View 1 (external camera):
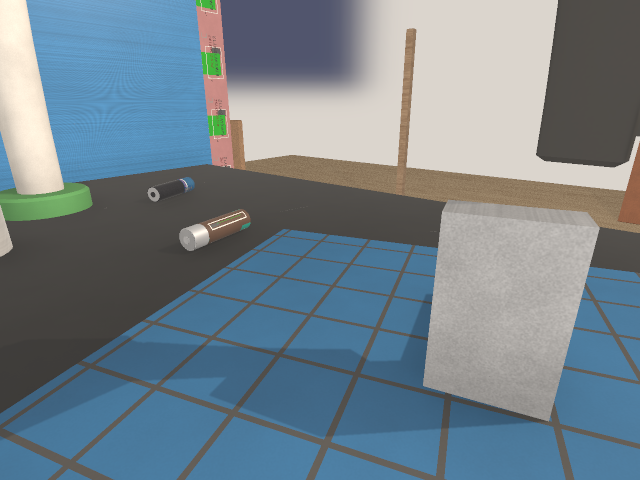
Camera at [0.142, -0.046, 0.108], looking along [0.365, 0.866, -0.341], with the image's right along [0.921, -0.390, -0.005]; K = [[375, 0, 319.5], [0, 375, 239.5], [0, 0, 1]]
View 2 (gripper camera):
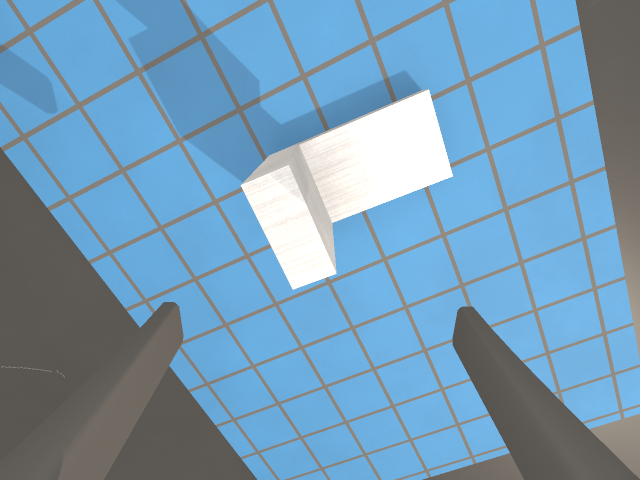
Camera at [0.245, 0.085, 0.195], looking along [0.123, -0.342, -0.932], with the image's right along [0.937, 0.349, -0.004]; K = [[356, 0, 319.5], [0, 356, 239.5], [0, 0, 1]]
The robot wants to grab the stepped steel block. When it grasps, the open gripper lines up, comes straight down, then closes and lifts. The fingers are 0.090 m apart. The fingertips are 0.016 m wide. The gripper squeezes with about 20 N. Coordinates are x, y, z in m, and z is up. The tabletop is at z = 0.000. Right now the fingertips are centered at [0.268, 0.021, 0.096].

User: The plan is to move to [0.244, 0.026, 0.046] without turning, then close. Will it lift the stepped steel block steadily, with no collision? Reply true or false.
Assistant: true
